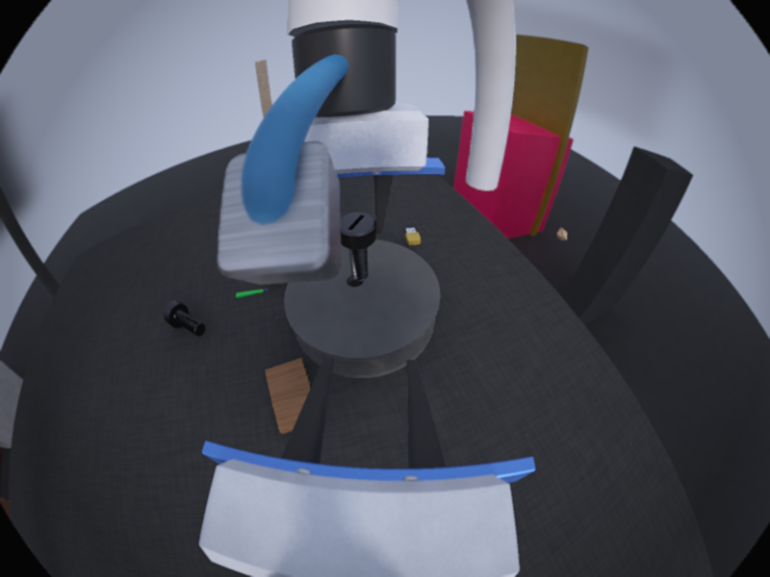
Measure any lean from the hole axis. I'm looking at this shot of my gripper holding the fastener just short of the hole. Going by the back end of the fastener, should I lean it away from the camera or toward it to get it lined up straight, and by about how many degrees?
Away from the camera, 3°

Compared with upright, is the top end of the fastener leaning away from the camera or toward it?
toward

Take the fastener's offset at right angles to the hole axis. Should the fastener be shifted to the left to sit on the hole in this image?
Yes

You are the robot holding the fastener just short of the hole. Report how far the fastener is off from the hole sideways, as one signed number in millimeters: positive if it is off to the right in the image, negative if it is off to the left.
+5.1 mm
